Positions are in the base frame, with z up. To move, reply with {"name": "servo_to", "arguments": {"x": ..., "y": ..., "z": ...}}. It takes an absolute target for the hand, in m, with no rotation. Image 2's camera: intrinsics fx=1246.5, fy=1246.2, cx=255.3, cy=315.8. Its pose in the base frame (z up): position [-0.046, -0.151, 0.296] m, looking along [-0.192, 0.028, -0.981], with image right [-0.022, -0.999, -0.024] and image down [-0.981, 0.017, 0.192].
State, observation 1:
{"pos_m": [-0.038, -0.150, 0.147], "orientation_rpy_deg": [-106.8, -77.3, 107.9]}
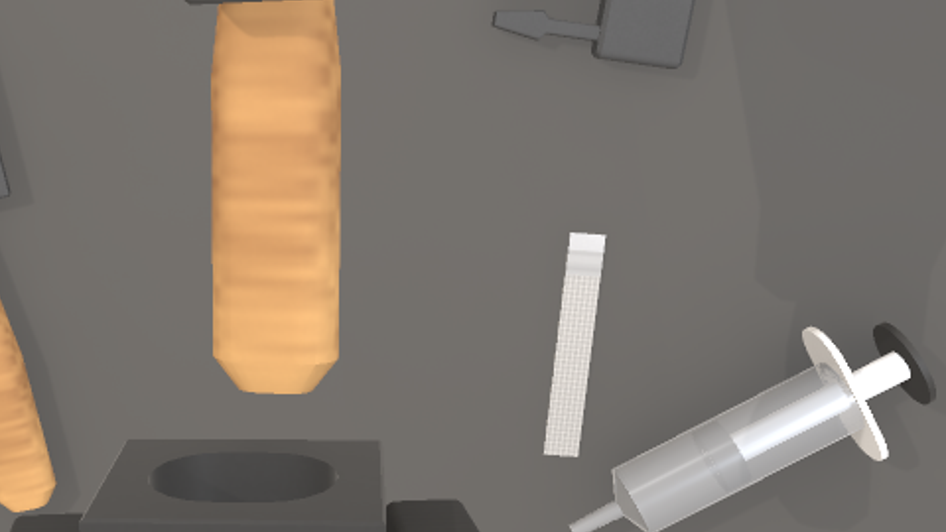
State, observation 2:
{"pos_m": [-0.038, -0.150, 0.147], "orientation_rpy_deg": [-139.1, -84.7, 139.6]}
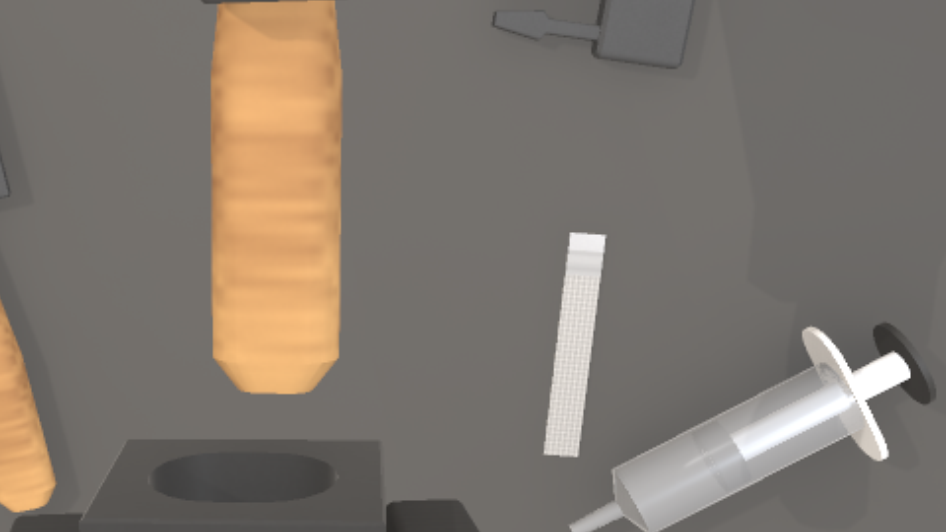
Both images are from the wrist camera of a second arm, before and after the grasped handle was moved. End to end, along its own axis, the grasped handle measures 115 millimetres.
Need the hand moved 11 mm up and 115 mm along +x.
{"name": "servo_to", "arguments": {"x": 0.077, "y": -0.150, "z": 0.158}}

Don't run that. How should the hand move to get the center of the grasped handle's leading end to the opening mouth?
{"name": "servo_to", "arguments": {"x": -0.046, "y": -0.146, "z": 0.157}}
